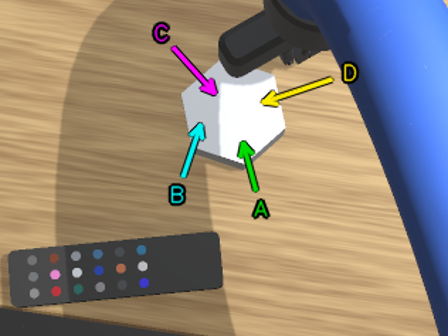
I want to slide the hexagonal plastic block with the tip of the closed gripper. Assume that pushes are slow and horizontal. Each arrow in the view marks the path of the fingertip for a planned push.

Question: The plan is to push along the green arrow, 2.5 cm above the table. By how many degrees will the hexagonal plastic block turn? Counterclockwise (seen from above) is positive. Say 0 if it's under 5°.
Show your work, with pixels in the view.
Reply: The push goes from (255, 189) to (243, 143).
In the view, it goes mostly up.
The center of mass is at (233, 114).
The push's line passes through the center of mass.
Pushing up, through the center of mass, slides it with almost no turn.
Answer: 0
